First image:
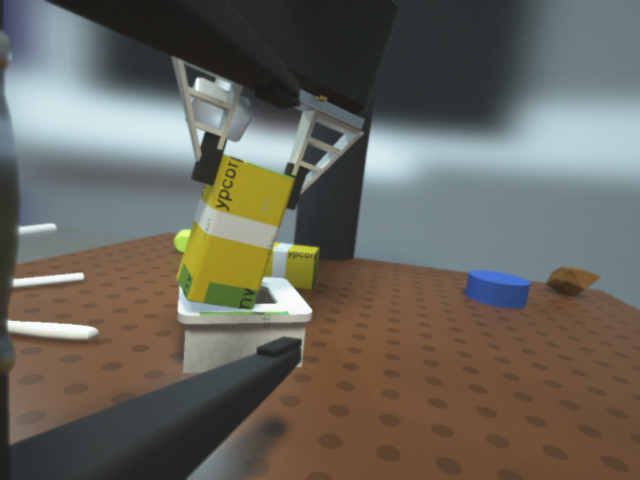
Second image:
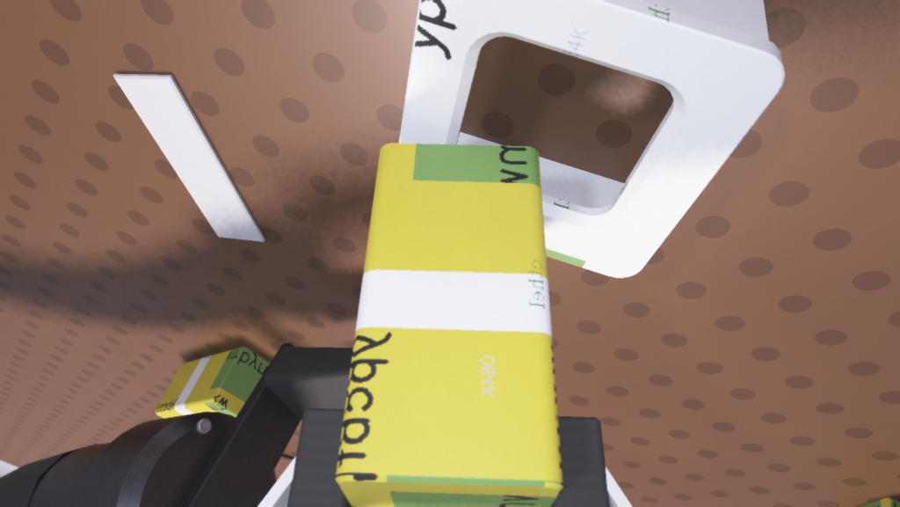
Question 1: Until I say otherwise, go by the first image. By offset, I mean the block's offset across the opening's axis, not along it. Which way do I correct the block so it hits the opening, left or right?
right
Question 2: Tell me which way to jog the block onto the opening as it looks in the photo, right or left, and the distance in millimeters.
Right, 12.7 millimeters
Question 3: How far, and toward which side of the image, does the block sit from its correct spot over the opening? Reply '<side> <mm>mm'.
left 12.7mm
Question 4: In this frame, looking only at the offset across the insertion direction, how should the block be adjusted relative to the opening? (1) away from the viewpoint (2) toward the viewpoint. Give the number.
1
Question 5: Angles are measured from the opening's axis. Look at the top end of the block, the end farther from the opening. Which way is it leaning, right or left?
Right
